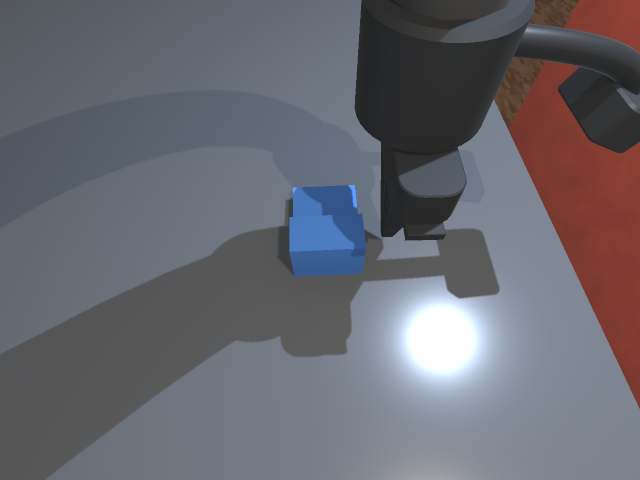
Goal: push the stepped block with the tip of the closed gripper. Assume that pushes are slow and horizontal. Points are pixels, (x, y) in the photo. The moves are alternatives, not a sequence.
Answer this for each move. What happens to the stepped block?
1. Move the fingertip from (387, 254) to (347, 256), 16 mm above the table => It slides, and turns clockwise by about 10° (seen from above).
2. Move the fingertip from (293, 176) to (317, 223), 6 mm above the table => It slides along with almost no turn.
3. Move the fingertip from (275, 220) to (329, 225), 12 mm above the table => It slides, and turns clockwise by about 20° (seen from above).
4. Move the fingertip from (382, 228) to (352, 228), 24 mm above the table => It slides along with almost no turn.
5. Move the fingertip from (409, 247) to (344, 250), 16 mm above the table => It slides, and turns clockwise by about 5° (seen from above).
